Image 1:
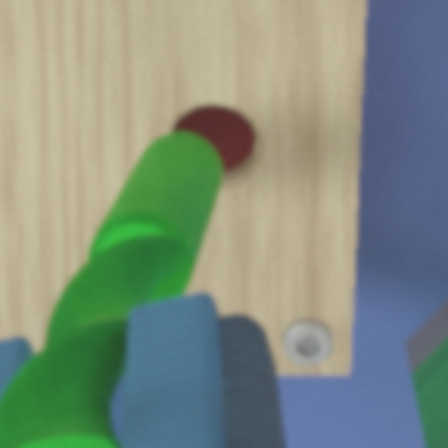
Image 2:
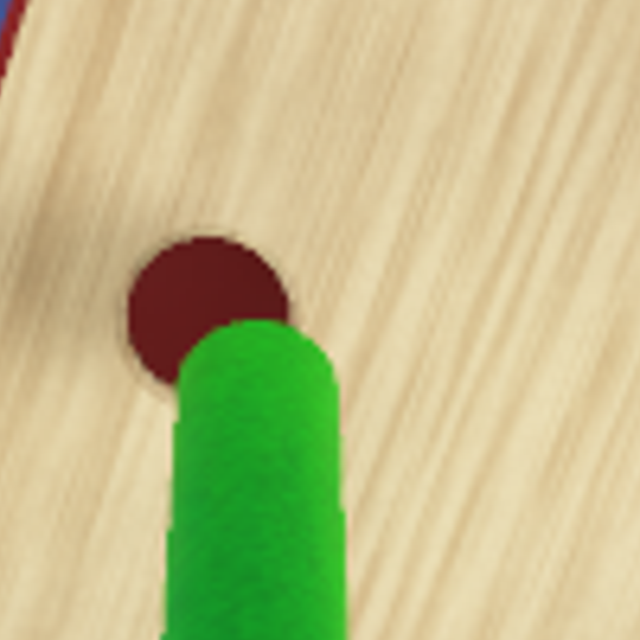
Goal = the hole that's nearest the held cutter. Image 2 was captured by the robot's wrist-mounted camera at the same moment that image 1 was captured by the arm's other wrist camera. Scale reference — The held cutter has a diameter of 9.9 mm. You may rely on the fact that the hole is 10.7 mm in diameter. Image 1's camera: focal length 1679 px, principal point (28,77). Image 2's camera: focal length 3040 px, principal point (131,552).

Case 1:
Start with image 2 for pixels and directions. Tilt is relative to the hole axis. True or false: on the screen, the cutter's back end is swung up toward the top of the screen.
False
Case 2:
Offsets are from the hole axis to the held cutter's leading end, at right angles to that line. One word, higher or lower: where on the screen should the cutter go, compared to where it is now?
higher
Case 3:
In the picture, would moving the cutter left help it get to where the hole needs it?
Yes
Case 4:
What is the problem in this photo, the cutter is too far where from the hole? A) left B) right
B
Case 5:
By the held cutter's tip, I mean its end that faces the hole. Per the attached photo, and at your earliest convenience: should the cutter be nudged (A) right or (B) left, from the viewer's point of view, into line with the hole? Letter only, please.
B
